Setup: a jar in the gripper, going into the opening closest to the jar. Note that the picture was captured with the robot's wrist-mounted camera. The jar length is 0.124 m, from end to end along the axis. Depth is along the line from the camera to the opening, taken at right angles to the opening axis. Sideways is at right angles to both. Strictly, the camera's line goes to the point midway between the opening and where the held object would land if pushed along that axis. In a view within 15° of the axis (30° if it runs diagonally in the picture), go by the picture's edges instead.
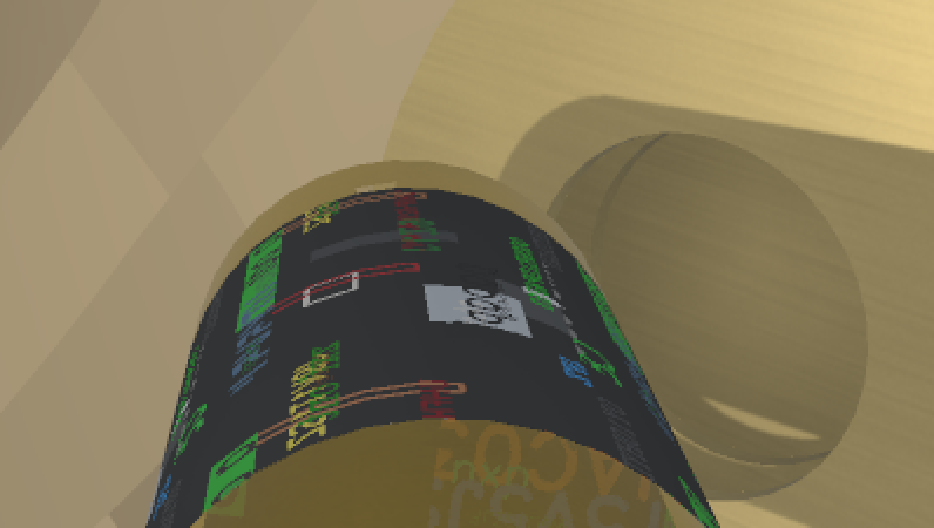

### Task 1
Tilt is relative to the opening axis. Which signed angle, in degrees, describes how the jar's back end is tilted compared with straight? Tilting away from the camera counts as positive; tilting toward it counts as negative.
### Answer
-33°

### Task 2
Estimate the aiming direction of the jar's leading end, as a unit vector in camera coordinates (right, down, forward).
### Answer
[0.00, -0.12, 0.99]

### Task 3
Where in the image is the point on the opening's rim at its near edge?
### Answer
(844, 250)

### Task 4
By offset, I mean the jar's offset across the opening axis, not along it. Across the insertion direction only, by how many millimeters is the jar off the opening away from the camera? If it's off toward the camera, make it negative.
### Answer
+9 mm

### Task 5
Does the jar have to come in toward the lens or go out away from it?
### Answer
in

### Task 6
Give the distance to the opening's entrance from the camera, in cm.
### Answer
27.5 cm

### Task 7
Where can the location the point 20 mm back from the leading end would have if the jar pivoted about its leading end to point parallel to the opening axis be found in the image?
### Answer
(309, 397)

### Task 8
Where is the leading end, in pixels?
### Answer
(403, 360)

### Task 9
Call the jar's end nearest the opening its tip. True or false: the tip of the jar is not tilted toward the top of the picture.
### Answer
False

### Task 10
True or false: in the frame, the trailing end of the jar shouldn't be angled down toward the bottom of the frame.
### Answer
True

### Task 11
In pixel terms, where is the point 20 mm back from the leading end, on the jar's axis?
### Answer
(409, 417)

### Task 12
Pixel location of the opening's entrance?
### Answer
(687, 315)

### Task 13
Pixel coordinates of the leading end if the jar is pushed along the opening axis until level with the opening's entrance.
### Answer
(615, 275)
